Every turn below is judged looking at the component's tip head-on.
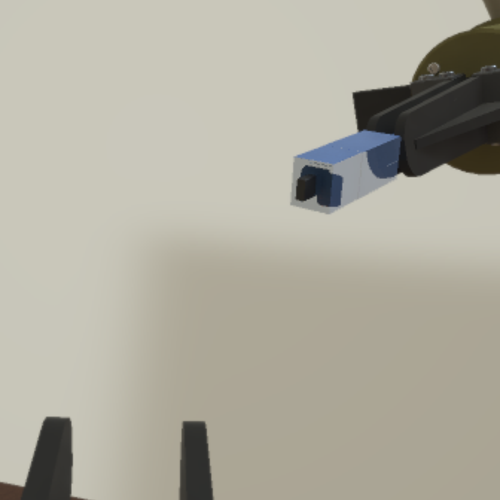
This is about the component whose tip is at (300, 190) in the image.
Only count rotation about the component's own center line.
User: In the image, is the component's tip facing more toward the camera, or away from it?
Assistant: Toward

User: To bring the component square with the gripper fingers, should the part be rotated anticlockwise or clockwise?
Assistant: Anticlockwise
